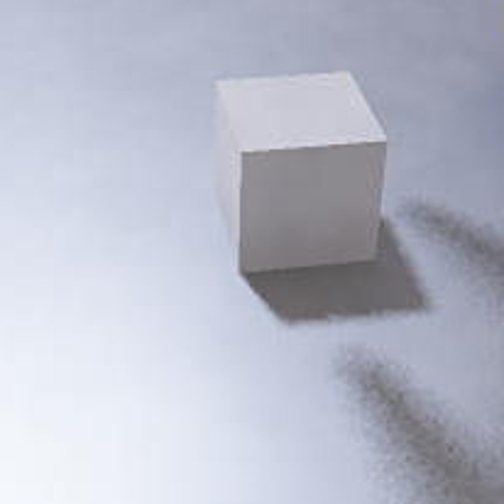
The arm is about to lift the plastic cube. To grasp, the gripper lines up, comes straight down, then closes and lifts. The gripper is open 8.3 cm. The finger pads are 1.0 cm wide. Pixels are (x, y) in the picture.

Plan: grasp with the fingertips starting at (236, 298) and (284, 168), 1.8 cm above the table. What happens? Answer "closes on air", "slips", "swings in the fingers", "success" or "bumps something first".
bumps something first
